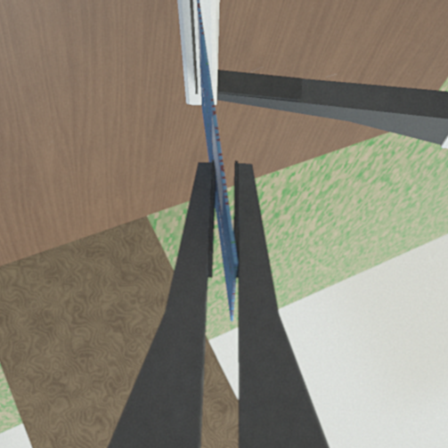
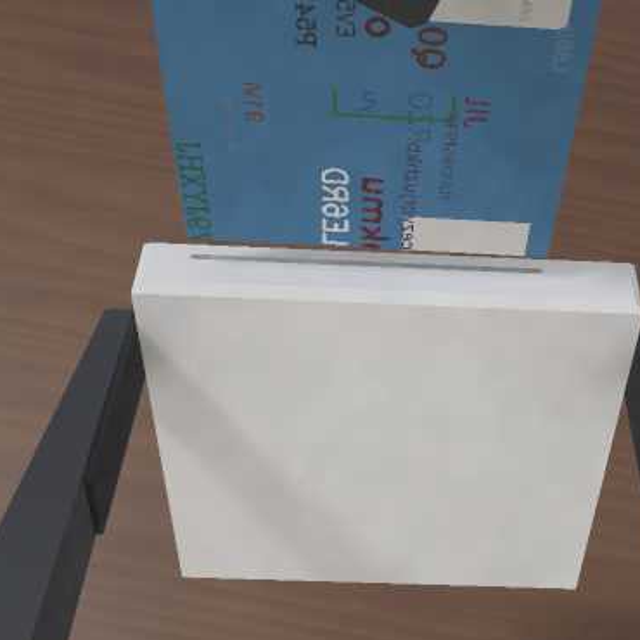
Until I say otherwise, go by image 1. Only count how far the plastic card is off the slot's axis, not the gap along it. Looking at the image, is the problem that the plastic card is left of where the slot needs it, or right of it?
It's right of it.
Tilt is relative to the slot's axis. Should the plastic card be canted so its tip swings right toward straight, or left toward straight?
Right
